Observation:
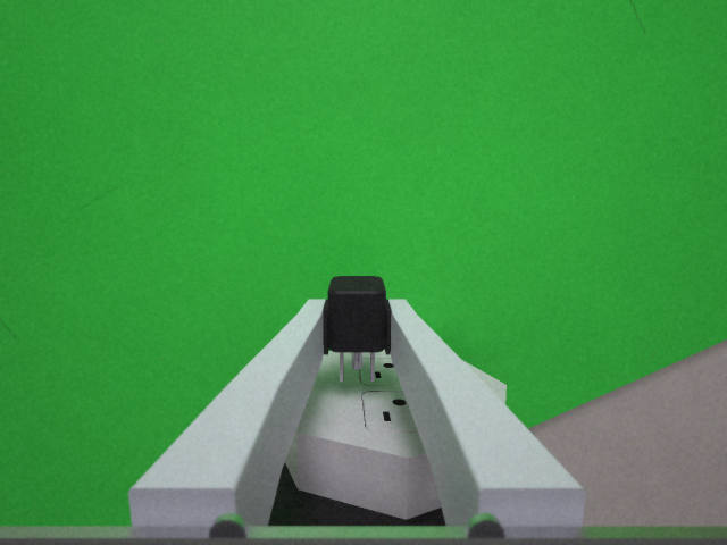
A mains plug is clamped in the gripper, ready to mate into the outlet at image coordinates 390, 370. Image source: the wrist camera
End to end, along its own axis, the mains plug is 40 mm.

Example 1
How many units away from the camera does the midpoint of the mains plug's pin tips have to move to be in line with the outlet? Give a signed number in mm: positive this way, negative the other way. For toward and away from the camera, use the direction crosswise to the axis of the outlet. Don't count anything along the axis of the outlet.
22.5
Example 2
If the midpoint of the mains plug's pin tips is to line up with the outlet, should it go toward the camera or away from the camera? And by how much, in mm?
away, 22.5 mm
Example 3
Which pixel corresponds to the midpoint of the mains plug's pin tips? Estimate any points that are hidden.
[357, 373]
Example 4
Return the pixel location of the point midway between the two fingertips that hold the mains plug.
[357, 320]
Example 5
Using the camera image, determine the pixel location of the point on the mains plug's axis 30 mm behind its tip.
[357, 306]
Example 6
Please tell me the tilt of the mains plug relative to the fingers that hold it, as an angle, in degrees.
90°
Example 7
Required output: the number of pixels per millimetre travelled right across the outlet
2.1
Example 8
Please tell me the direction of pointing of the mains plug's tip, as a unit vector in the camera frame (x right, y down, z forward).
[0.00, 0.98, 0.18]
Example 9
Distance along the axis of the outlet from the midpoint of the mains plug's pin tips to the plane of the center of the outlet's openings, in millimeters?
7.7 mm
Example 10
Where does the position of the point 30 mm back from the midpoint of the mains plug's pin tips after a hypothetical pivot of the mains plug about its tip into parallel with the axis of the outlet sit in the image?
[358, 306]
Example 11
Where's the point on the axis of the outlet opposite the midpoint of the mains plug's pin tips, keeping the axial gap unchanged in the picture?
[390, 355]
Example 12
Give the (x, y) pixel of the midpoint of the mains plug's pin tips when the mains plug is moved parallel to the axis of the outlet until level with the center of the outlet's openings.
[356, 390]
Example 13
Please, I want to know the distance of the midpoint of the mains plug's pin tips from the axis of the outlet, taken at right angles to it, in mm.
27.1 mm
